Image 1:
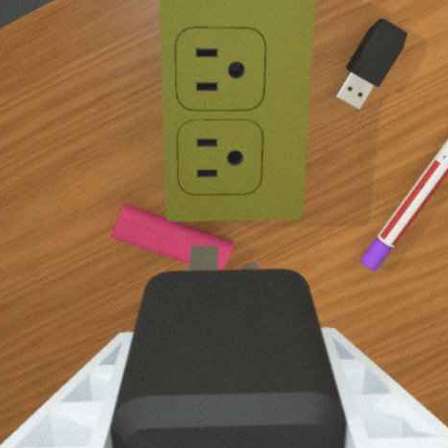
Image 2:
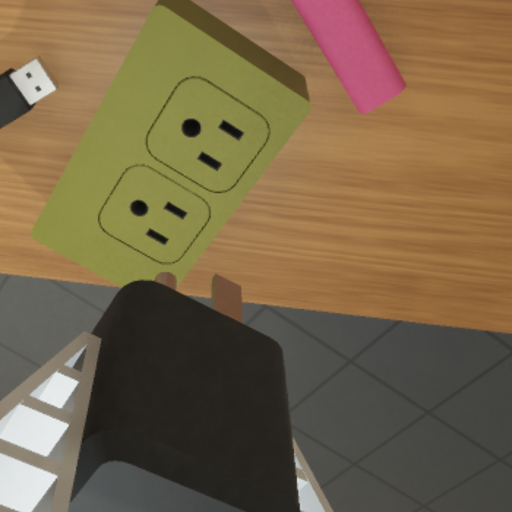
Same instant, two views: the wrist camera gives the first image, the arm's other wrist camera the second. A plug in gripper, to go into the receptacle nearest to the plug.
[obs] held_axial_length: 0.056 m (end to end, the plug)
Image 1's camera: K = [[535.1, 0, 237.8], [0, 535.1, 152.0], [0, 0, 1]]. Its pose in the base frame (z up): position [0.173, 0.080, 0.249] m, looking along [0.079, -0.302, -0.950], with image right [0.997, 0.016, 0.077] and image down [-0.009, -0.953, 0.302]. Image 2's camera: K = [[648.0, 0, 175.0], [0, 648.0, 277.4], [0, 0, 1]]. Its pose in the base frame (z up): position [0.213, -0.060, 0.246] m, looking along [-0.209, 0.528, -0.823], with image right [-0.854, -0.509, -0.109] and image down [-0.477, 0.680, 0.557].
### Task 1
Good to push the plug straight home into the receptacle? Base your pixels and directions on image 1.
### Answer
No. Swing the plug's tail end 3 degrees right, pivoting on its tip. Move the plug 0.0024 m right and 0.0005 m to the near side. Then slide it straight in.
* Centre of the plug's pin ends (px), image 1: (226,270)
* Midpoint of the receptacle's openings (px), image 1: (220,158)
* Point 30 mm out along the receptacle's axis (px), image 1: (224,185)
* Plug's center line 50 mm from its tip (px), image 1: (229,439)
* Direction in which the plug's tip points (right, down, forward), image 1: [-0.03, -0.31, 0.95]
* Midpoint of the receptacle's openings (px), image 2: (206,137)
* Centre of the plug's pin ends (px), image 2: (190,291)
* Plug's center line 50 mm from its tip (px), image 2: (174,489)
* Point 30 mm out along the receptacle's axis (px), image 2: (199,177)
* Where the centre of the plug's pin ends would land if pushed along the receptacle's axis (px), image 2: (214,139)
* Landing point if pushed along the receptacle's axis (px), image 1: (214,160)
